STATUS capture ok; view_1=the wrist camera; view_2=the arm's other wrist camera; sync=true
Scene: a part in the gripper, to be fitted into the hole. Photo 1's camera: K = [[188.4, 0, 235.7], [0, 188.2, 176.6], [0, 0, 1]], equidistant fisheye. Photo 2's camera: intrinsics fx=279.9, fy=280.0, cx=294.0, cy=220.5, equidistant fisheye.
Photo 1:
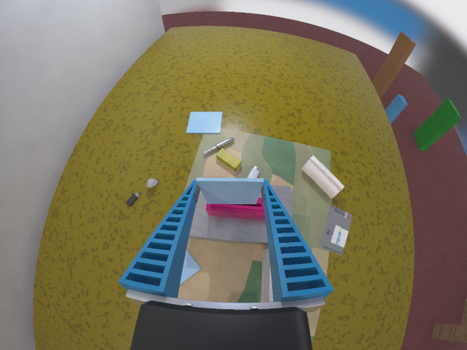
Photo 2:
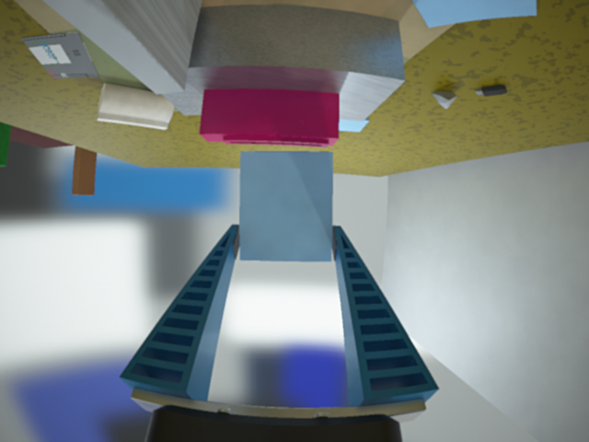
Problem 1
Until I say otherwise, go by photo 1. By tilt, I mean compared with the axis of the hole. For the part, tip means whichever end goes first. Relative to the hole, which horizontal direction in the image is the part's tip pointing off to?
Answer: Right

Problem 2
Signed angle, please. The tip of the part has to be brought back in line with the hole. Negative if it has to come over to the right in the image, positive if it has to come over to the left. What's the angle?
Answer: 2°

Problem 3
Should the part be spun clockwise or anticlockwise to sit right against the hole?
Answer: clockwise

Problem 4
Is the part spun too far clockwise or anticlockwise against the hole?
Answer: anticlockwise

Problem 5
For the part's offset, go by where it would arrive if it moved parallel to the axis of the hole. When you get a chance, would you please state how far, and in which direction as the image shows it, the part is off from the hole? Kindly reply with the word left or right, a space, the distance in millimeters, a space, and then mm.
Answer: left 8 mm
